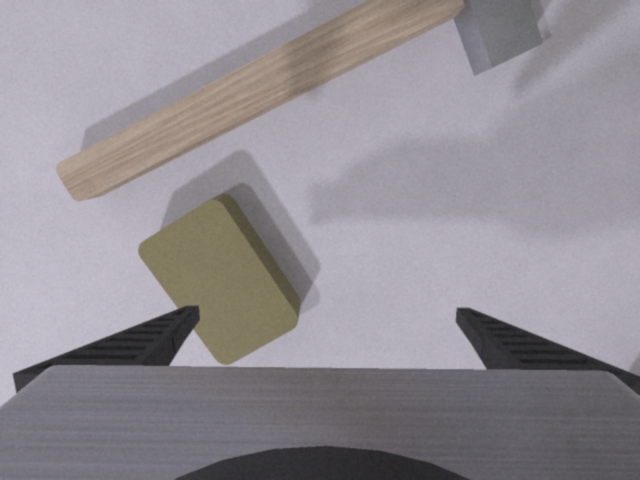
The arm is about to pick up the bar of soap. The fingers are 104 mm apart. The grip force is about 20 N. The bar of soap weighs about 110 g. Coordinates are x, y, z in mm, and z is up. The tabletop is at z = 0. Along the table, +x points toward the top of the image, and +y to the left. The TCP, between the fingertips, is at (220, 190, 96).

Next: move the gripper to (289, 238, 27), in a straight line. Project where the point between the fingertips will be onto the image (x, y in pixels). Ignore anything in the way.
(237, 139)

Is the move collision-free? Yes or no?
Yes
